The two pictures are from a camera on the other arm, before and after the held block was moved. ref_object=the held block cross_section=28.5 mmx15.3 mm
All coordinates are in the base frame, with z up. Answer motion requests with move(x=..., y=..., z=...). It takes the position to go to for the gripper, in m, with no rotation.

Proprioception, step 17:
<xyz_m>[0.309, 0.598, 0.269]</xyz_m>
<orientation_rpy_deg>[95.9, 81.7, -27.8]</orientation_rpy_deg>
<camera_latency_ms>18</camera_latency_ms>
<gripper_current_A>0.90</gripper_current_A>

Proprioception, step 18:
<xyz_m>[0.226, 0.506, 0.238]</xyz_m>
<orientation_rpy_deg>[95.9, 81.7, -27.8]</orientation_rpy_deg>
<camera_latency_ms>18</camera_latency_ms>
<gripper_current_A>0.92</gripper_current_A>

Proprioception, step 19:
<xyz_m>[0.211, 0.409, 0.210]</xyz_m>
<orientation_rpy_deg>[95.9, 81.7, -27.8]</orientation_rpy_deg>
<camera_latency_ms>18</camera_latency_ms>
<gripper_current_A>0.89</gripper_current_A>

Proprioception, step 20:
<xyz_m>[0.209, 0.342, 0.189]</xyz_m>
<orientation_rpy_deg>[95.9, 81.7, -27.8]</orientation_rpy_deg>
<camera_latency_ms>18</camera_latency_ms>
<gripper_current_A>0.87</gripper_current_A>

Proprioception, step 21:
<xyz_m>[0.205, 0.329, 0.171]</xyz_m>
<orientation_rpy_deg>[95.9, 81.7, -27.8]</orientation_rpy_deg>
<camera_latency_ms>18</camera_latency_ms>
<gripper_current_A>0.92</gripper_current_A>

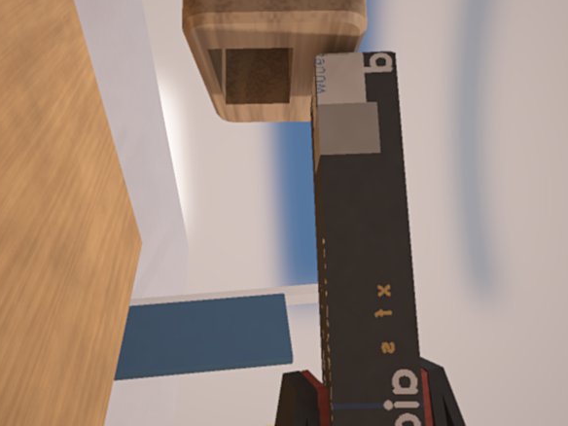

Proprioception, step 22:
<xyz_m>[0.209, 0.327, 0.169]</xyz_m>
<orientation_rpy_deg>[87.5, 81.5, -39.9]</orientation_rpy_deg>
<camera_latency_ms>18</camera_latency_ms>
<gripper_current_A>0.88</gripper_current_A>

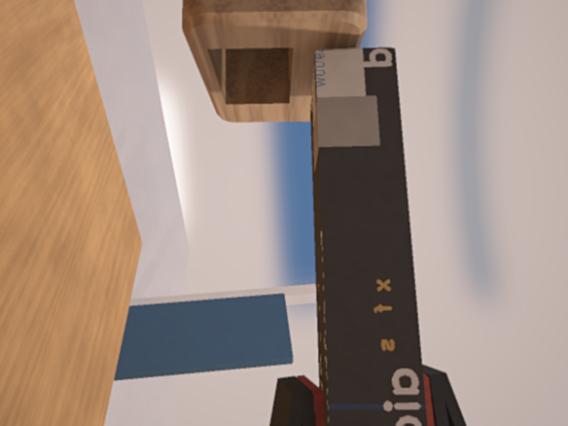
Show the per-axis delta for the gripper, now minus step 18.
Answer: [-0.017, -0.179, -0.069]
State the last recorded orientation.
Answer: [87.5, 81.5, -39.9]
